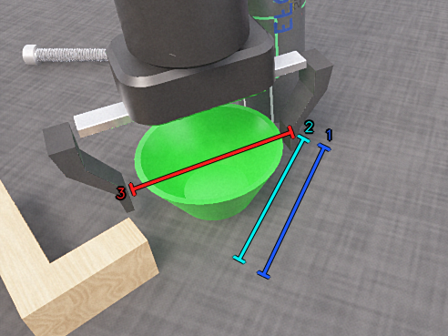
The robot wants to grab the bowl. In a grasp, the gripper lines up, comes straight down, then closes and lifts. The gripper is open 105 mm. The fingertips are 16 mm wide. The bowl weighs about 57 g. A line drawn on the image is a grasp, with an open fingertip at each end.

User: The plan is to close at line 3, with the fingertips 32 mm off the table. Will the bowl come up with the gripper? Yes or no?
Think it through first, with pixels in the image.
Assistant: Open fingertips: (132, 189) and (291, 132)
Way in: clear.
The fingers overlap it by 8 mm from their tips.
Width at the pads: 89 mm
Once gripped, the pads press on it head-on.
Weight: about 57 g
Center of mass: (213, 172), 4 mm horizontally from the middle of where it's gripped
The pads can hold that.
Answer: Yes
